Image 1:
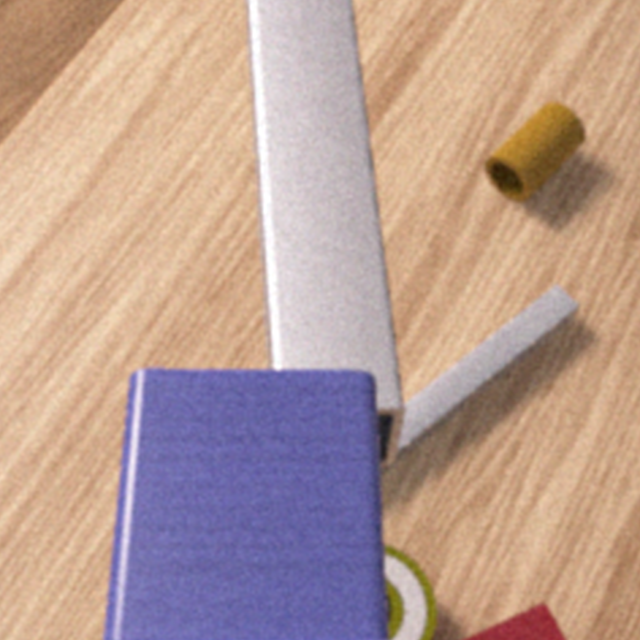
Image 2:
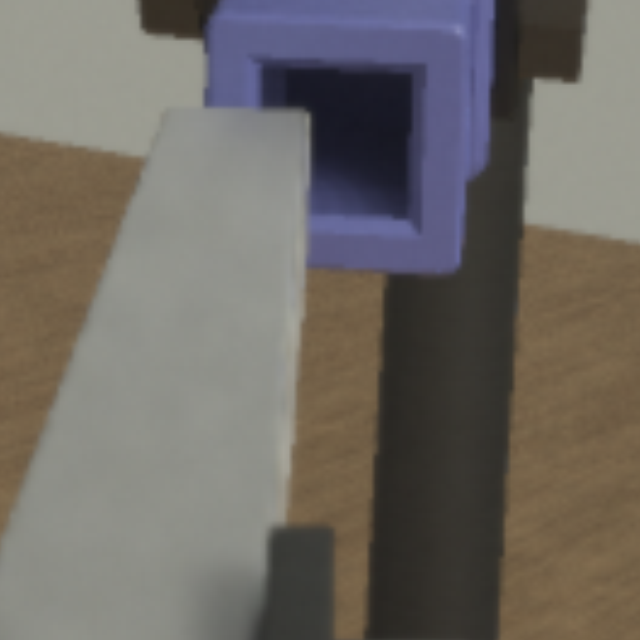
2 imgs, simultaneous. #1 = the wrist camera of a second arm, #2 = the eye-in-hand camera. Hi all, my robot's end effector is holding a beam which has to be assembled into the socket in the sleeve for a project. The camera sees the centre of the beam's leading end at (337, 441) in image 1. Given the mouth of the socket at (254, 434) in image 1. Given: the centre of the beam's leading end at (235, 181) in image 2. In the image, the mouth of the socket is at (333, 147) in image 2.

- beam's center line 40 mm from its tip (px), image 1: (303, 68)
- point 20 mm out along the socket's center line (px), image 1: (259, 240)
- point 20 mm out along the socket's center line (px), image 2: (306, 259)
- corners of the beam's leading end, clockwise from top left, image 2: (162, 105), (311, 110), (307, 257), (159, 252)
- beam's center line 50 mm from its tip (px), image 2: (179, 447)
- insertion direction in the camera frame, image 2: [0.07, -0.19, 0.98]
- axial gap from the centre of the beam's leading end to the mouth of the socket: 1 mm
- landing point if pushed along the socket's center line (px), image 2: (236, 176)
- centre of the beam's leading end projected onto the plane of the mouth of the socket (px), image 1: (338, 451)
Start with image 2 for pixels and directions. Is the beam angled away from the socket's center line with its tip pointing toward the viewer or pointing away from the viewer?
away
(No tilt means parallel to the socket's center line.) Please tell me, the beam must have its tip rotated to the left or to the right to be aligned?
To the right.
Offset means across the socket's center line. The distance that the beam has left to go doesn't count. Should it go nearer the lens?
Yes
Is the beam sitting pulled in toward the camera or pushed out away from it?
Pushed out away from the camera, 4 mm.
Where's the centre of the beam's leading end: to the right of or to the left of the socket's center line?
left
